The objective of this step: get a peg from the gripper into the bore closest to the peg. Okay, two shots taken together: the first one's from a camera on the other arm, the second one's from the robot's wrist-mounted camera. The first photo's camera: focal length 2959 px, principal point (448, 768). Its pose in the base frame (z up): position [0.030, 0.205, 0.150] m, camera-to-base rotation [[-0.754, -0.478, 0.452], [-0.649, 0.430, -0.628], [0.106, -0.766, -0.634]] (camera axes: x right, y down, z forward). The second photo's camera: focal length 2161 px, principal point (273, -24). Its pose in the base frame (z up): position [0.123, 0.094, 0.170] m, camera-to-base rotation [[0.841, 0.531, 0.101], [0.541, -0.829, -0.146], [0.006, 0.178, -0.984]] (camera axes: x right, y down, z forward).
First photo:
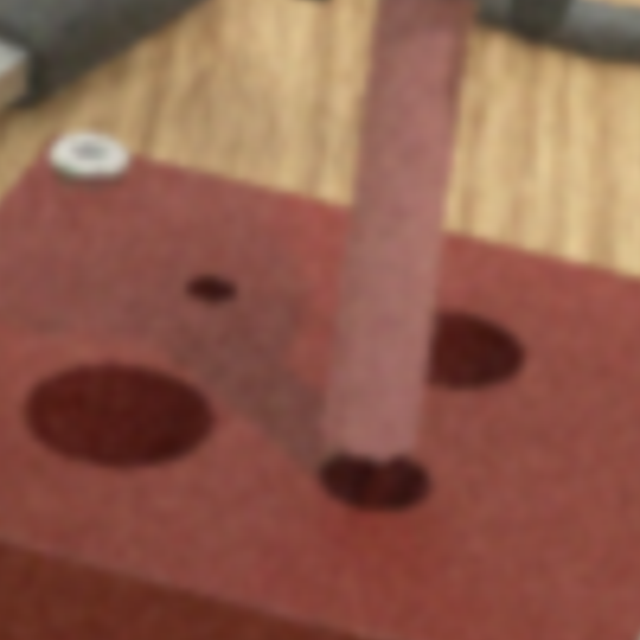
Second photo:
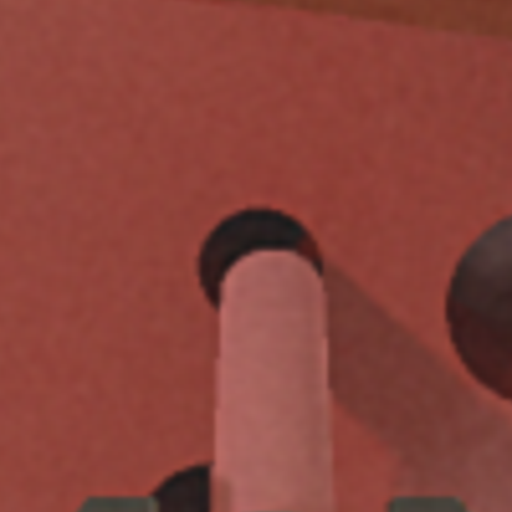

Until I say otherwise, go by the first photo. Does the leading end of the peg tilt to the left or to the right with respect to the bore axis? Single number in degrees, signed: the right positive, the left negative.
-1
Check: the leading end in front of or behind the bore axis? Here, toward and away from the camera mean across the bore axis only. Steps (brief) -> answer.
The first photo: leading end at (368, 442), bore at (375, 480)
The second photo: leading end at (273, 292), bore at (259, 267)
Let g be the gap along the axis, d the offset away from the first photo's camera, and s the offset to the right in the first photo
s ≈ -0.8 mm
In the first photo it looks 2.8 mm out along the axis: 0.83 g + 0.56 d = 2.8
In the second photo it looks 1.8 mm out along the axis: 0.31 g + 0.95 d + 0.1 s = 1.8
Solving: g = 2.6 mm, d = 1.1 mm
Answer: Behind
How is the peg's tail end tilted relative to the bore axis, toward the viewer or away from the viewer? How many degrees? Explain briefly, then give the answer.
Leading end at (368, 442)
30 mm back along its center line: (416, 68)
If it were straight, that would be at (405, 91)
The difference has a component of 28.0 px away from the viewer
At about 6.34 px/mm, that's 28.0 / 6.34 = 4.4 mm
Its tail end leans asin(4.4 / 30) = 8° that way, so its leading end points toward the viewer
Answer: Away, 8 degrees
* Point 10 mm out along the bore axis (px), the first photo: (387, 371)
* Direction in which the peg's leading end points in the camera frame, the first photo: [-0.13, 0.85, 0.51]
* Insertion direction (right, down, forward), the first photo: [-0.11, 0.77, 0.63]
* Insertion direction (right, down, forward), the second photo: [-0.01, -0.18, 0.98]
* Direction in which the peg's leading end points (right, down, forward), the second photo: [0.00, -0.32, 0.95]
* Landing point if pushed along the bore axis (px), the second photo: (272, 280)
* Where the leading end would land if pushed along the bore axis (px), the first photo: (365, 471)
